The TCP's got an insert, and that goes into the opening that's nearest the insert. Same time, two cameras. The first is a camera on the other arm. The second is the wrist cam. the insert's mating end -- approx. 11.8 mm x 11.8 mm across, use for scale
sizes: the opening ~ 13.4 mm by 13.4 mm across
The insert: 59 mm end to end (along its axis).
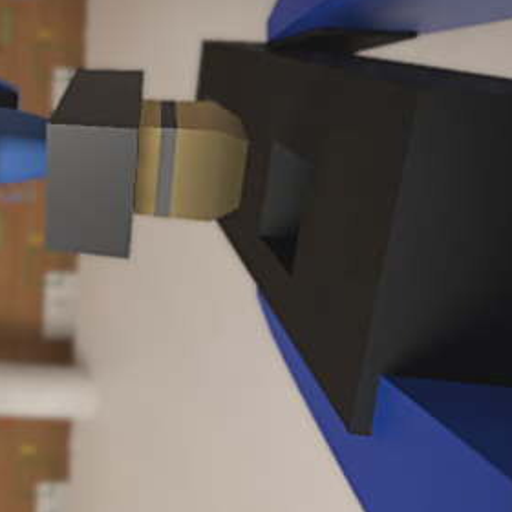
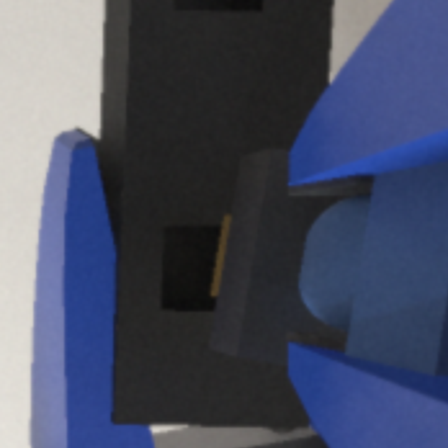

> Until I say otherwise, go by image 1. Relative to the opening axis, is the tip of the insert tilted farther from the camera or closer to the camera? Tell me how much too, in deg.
Closer, 7°
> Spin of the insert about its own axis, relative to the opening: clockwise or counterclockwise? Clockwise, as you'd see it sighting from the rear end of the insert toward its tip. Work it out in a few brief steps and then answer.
Across its tip, its midline runs from x=235, y=192 to x=243, y=129
Matched to the opening, that would run from x=235, y=194 to x=243, y=128
So it's rolled about 9° clockwise
So: Clockwise
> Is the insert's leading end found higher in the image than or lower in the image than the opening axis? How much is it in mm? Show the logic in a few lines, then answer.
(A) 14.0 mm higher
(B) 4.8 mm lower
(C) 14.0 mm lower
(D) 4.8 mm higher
Tip at x=239, y=161, opening at x=281, y=203
Gap along the axis ≈ 5.1 mm
Pushed straight in, it lands at x=283, y=164
Its miss has a component of 38.8 px up in the image
Scale that way ≈ 8.11 px/mm
Offset = 38.8 / 8.11 = 4.8 mm
So: D
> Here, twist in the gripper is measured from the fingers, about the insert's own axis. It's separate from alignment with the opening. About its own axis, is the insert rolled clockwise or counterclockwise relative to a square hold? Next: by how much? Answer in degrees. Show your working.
Across its tip, its midline runs from x=235, y=192 to x=243, y=129
Square in the fingers, that would run from x=235, y=194 to x=243, y=128
So it's rolled about 9° clockwise
So: Clockwise, 9°
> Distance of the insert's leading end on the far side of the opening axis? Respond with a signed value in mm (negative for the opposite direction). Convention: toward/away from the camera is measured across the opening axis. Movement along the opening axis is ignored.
0.5
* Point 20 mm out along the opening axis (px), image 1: x=115, y=189
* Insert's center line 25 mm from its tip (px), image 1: x=41, y=147
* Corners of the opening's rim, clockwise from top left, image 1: x=273, y=139, x=310, y=164, x=291, y=277, x=258, y=235
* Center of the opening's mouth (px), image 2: x=205, y=268
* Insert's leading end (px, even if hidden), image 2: x=249, y=262
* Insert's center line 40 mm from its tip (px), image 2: x=404, y=265
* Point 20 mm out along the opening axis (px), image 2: x=262, y=287
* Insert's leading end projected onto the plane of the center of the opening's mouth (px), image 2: x=235, y=258
